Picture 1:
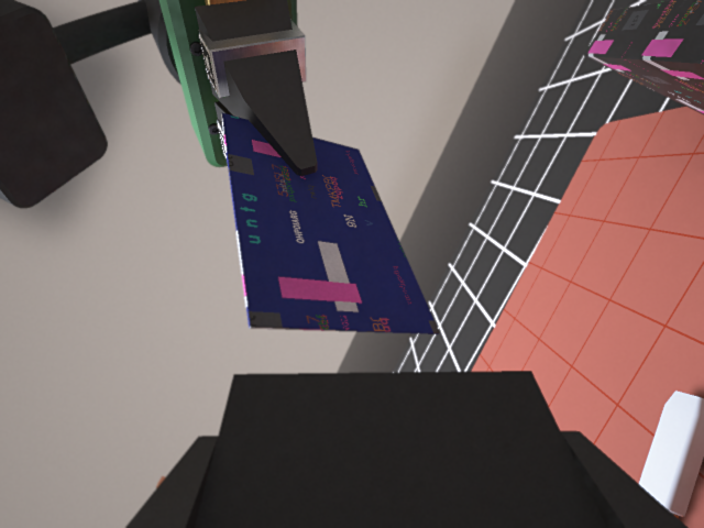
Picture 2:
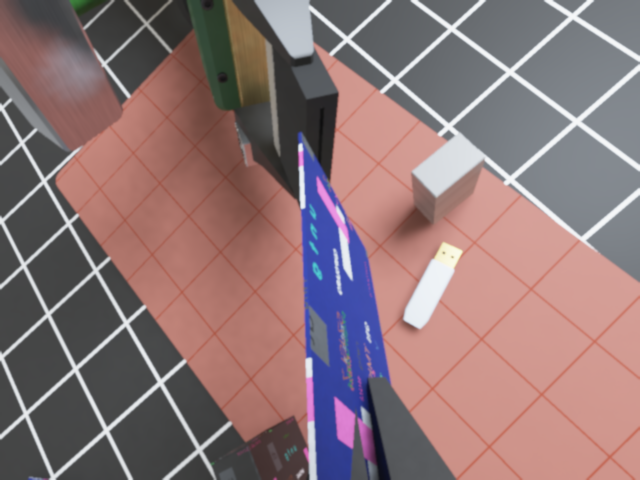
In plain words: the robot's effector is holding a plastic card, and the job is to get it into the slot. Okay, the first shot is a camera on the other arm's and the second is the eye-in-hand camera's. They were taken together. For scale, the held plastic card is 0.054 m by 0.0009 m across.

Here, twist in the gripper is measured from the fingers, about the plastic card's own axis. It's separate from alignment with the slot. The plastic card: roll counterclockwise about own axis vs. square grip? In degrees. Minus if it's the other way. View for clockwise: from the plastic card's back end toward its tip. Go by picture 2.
+23

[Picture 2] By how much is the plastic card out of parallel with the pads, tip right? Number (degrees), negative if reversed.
0

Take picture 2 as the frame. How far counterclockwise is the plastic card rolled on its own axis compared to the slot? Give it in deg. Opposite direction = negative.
+23

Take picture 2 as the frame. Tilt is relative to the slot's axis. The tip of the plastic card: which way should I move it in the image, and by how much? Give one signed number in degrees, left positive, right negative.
11°

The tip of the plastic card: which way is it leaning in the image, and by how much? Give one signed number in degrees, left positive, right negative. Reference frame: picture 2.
-11°

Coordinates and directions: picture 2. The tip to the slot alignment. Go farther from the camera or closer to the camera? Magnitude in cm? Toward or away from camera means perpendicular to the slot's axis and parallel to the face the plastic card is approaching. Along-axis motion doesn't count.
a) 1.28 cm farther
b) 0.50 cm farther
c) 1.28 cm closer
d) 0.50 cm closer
b

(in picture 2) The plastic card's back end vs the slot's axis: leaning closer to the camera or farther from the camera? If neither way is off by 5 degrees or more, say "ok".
Closer

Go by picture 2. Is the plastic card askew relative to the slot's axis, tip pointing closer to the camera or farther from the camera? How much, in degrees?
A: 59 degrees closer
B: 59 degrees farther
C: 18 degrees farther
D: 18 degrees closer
C
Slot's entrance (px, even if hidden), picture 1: (382, 387)
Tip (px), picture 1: (355, 331)
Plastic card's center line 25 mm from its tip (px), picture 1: (332, 256)
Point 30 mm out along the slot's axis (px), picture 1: (373, 299)
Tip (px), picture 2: (337, 200)
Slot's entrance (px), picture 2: (318, 169)
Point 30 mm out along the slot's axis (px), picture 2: (351, 241)
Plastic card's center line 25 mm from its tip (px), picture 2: (345, 262)
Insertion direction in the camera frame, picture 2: [-0.33, -0.82, 0.46]
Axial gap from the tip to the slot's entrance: 1.75 cm
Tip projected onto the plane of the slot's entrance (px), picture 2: (319, 159)
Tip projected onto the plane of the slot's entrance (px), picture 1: (358, 387)

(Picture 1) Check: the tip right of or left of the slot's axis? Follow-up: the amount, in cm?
0.52 cm left

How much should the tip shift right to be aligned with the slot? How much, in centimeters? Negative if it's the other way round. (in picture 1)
+0.52

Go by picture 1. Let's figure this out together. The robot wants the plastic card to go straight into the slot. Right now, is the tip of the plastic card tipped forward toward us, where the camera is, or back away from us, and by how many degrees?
Back away from us, 18 degrees.
